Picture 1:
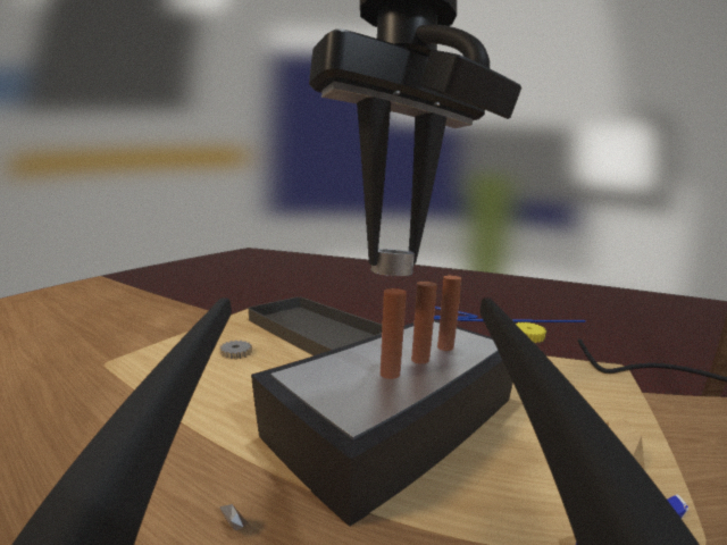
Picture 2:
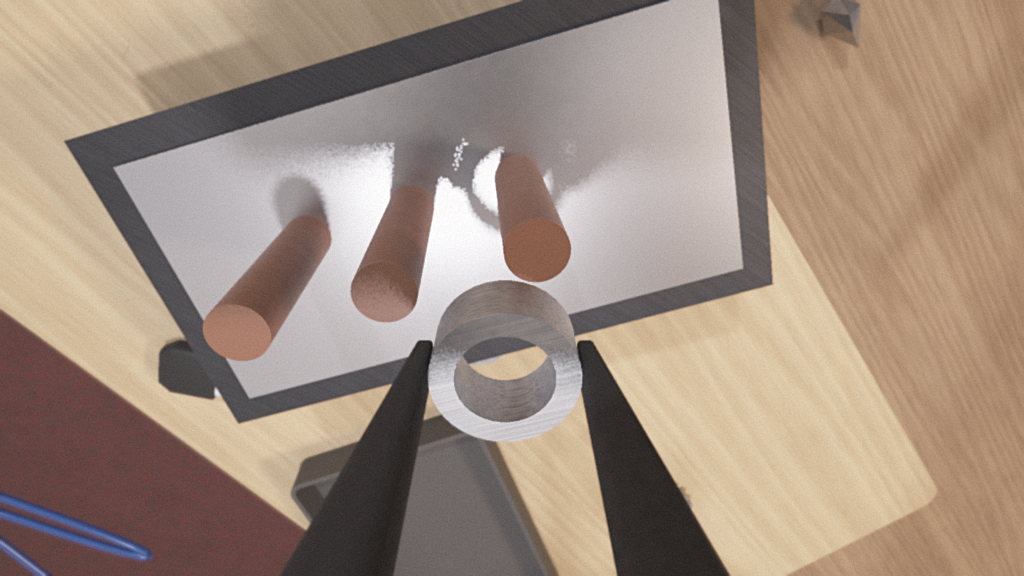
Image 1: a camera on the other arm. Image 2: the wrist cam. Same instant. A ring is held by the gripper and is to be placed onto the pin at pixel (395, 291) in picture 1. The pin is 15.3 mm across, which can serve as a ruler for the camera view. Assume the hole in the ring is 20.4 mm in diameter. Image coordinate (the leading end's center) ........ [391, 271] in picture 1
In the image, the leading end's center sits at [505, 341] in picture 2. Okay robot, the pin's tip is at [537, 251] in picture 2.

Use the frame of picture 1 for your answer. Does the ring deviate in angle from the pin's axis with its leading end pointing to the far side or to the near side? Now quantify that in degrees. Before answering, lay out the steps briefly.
If it were straight, the ring would be seen about 78° from end-on
It's seen about 80° from end-on
Its tail end leans 80 - 78 = 2° to the far side, so its leading end points to the near side
=> Near side, 2 deg

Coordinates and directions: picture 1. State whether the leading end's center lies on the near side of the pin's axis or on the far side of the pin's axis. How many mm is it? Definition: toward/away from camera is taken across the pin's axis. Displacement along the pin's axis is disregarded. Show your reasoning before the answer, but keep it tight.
Picture 1: leading end at [391, 271], pin at [395, 291]
Picture 2: leading end at [505, 341], pin at [537, 251]
Let g be the gap along the axis, d the offset away from picture 1's camera, and s the offset to the right in picture 1
s ≈ -3.0 mm
In picture 1 it looks 14.1 mm out along the axis: 0.97 g + 0.25 d = 14.1
In picture 2 it looks -12.1 mm across the axis (right is positive): -0.75 d - 0.66 s = -12.1
Solving: g = 9.7 mm, d = 18.8 mm
=> Far side, 18.8 mm

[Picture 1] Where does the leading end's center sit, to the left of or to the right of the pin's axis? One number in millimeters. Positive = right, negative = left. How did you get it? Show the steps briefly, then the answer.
Leading end at [391, 271], pin at [395, 291]
Gap along the axis ≈ 9.6 mm
Pushed straight on, it lands at [391, 284]
Its miss has a component of 4.2 px left
Scale that way ≈ 1.41 px/mm
Offset = 4.2 / 1.41 = 3.0 mm
=> -3.0
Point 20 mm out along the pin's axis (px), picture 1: [396, 262]
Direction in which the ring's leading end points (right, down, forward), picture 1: [-0.07, 0.98, 0.18]
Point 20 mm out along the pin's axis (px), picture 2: [547, 290]
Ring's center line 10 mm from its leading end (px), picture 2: [505, 366]
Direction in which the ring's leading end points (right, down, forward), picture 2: [0.00, -0.44, 0.90]
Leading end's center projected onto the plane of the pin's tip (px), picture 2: [503, 320]

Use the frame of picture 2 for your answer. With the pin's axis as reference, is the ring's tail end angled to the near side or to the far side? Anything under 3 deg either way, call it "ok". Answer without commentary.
ok

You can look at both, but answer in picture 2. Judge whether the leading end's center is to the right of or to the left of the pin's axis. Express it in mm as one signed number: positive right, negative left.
-10.5

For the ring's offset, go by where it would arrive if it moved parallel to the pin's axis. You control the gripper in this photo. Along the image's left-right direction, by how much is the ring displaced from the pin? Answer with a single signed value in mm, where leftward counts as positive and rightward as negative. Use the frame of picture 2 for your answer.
+10.5 mm
